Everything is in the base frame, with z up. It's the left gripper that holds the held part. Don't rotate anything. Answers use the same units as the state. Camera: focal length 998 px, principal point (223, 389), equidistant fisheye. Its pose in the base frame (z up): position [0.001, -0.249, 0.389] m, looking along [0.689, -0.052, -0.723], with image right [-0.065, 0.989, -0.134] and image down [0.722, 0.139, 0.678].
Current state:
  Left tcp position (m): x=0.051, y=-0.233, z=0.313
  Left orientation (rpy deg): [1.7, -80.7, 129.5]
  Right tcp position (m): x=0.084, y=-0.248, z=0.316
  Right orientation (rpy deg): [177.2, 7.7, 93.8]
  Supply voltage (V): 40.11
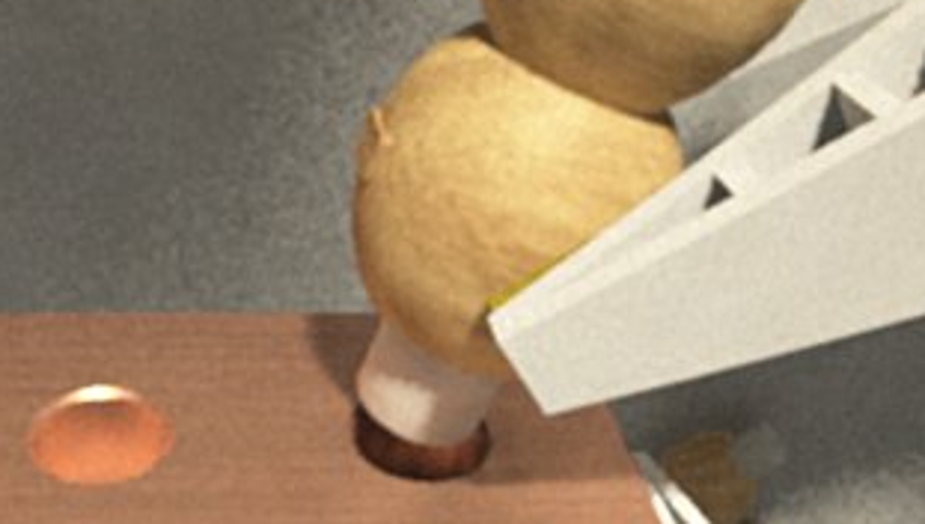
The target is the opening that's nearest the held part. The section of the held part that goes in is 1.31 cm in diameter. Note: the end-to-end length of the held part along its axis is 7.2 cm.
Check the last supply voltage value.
40.11 V
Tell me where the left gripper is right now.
x=0.051, y=-0.233, z=0.313
